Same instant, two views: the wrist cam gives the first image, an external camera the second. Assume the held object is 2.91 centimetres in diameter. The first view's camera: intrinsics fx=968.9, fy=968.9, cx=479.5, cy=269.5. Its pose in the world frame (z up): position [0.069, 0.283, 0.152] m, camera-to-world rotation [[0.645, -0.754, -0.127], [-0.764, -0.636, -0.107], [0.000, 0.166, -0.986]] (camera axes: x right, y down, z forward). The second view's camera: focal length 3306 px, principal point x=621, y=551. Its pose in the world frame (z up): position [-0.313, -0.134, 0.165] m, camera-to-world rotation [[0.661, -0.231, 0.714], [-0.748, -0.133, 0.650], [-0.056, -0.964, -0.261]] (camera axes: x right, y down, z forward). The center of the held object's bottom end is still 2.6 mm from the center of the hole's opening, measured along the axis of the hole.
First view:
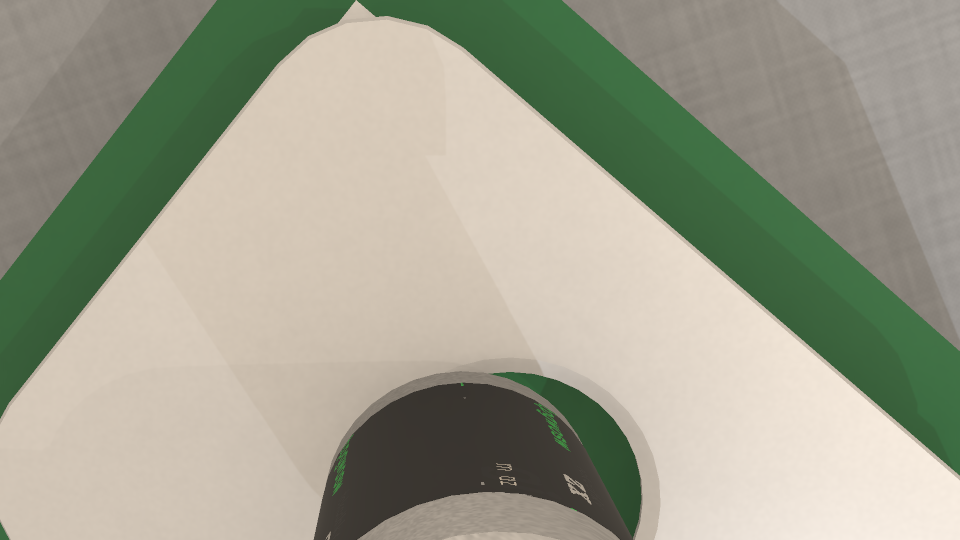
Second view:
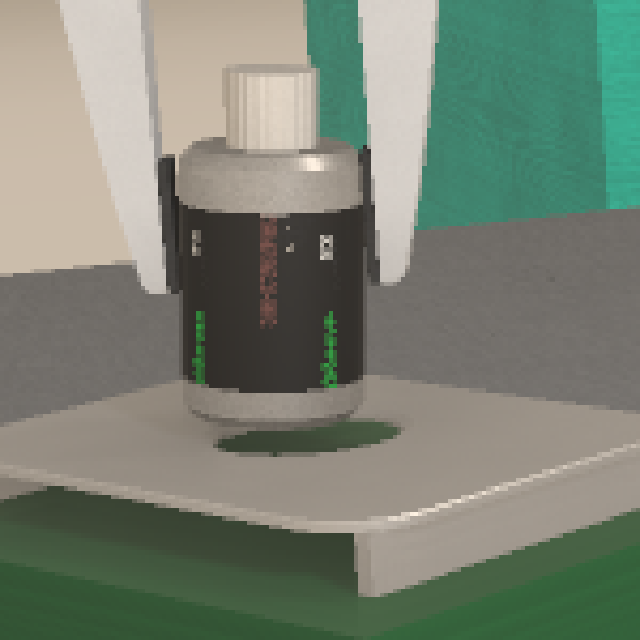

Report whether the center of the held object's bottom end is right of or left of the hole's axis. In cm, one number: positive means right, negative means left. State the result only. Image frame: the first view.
-0.56

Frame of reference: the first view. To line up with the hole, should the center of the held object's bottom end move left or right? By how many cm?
right, 0.56 cm

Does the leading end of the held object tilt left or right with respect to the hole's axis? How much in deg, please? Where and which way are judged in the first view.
left, 4°

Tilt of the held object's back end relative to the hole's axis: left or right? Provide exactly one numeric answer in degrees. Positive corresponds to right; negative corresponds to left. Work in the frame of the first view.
4

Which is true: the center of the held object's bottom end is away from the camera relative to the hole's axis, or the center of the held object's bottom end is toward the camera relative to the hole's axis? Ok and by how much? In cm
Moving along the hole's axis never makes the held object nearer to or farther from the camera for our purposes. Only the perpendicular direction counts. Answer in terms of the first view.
toward, 0.23 cm

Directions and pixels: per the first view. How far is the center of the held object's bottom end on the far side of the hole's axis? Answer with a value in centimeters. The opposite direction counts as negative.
-0.23
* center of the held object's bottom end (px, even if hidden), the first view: x=459, y=494
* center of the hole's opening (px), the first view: x=509, y=504
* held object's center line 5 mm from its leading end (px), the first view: x=462, y=513
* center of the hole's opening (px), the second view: x=307, y=430
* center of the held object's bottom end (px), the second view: x=273, y=412
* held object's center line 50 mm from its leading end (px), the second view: x=271, y=102
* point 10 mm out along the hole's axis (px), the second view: x=302, y=369
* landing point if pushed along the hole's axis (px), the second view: x=275, y=428
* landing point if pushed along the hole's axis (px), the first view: x=459, y=485

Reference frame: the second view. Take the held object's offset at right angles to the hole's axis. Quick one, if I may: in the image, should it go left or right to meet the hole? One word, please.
right

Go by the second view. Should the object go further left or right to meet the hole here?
right

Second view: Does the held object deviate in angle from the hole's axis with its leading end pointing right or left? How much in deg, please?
left, 4°

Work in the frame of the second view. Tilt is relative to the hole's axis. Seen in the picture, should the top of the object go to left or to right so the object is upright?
left
